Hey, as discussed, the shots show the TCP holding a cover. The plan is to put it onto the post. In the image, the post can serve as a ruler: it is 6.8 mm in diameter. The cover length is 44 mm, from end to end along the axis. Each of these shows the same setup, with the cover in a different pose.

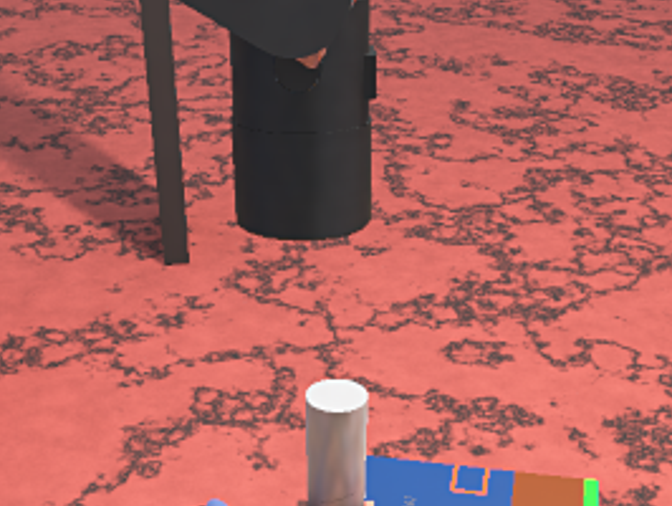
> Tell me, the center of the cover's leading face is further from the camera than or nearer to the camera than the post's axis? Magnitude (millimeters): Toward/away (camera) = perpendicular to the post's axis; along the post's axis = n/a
nearer, 5.6 mm
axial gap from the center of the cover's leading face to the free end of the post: 22.4 mm

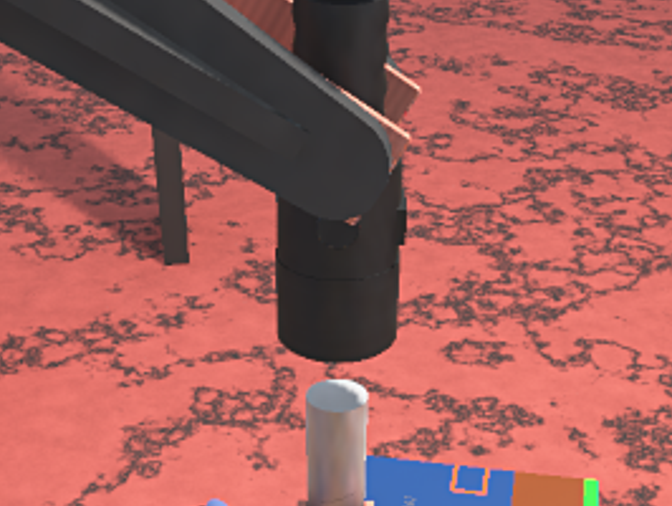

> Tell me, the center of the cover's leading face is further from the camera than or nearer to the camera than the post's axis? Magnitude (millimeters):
further, 0.1 mm
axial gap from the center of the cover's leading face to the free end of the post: 7.5 mm

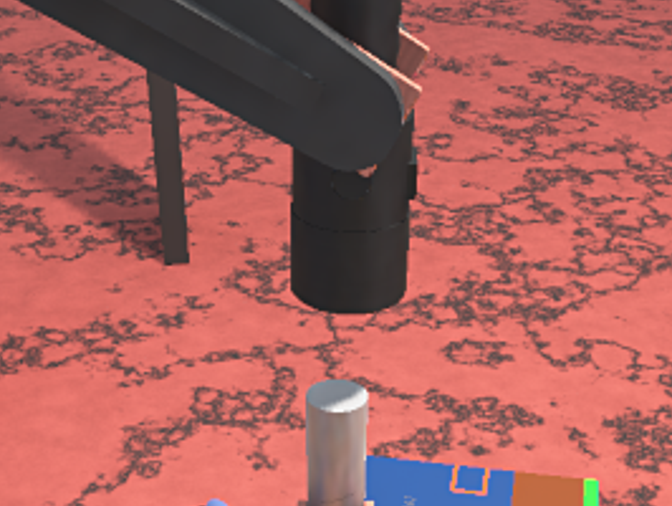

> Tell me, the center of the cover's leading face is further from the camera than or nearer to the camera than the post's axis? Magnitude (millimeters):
further, 7.2 mm
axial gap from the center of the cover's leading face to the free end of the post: 9.0 mm

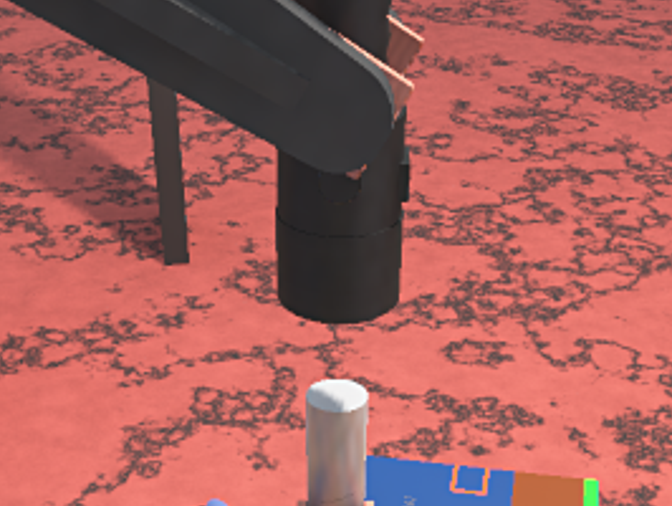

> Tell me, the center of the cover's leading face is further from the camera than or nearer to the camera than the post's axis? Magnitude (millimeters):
0.0 mm
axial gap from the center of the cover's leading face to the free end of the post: 11.9 mm

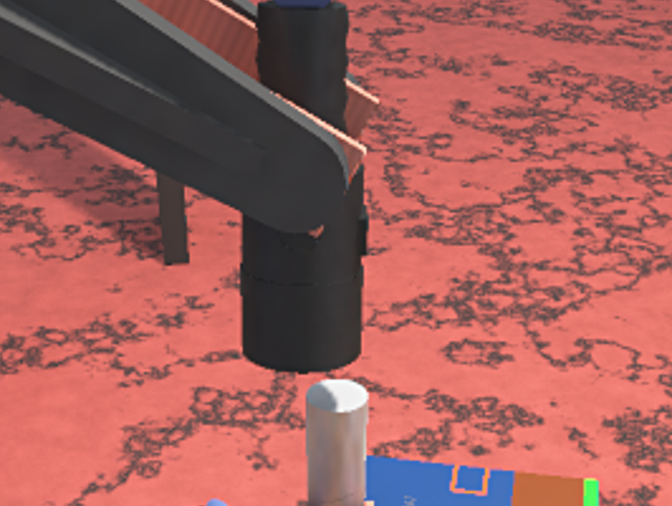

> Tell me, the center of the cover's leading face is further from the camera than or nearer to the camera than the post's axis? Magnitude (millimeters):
nearer, 0.4 mm
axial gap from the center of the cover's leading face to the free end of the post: 5.6 mm

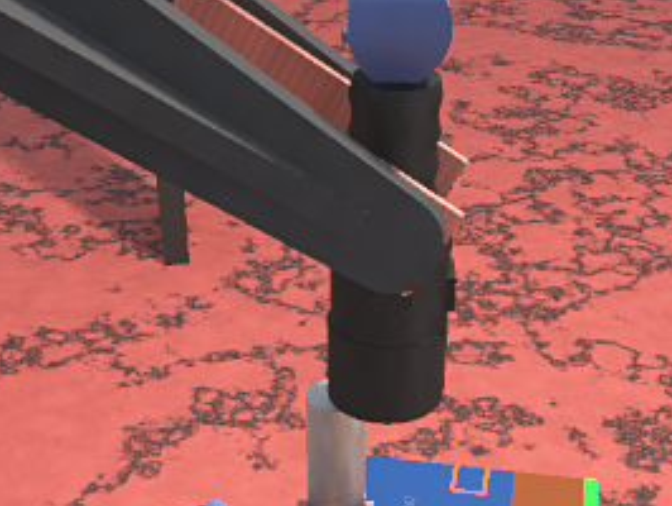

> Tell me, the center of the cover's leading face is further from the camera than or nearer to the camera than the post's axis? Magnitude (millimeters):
nearer, 0.4 mm
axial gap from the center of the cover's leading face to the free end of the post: 0.6 mm
